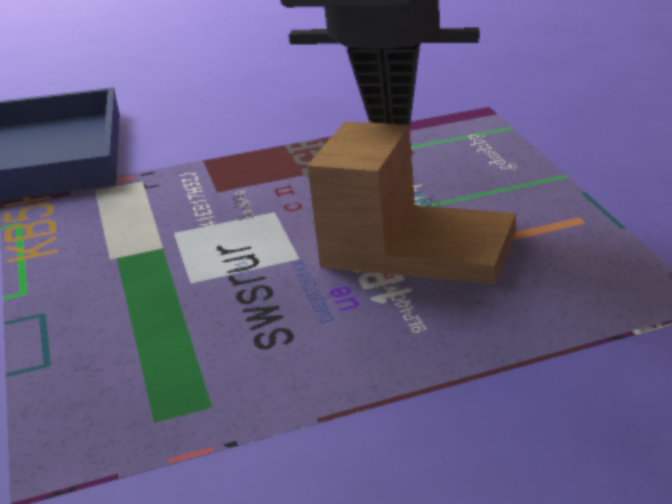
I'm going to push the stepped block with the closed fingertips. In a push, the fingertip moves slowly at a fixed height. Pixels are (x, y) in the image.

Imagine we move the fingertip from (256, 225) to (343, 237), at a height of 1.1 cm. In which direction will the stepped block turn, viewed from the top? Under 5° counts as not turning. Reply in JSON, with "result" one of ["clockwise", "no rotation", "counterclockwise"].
{"result": "counterclockwise"}
